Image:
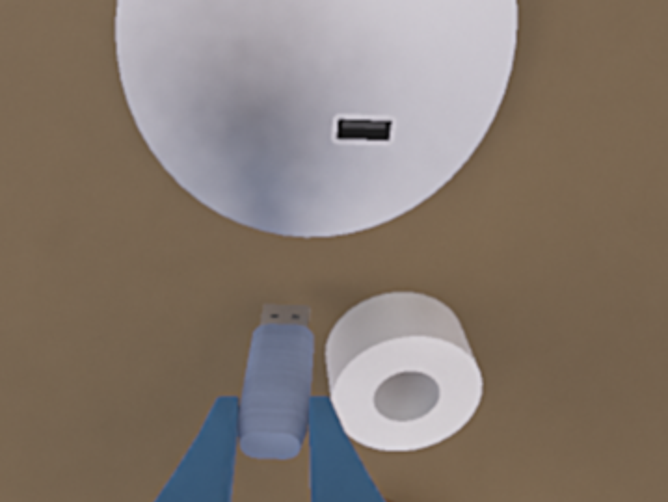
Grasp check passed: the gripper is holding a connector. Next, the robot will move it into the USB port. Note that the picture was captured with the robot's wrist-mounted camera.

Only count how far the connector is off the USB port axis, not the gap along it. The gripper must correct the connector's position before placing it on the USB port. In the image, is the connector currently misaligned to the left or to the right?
To the left
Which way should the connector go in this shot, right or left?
It should go right.
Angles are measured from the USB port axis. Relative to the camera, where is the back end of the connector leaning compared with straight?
Toward the camera
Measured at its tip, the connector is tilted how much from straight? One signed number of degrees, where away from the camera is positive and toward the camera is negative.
+2°
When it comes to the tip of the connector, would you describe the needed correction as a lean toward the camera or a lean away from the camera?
Toward
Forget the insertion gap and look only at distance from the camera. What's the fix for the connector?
Move it toward the camera.
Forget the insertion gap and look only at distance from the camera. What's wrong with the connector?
Too far from the camera.
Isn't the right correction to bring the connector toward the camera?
Yes
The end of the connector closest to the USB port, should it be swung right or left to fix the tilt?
It should be swung left.
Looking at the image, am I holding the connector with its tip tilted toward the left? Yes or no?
No
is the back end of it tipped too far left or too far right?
left
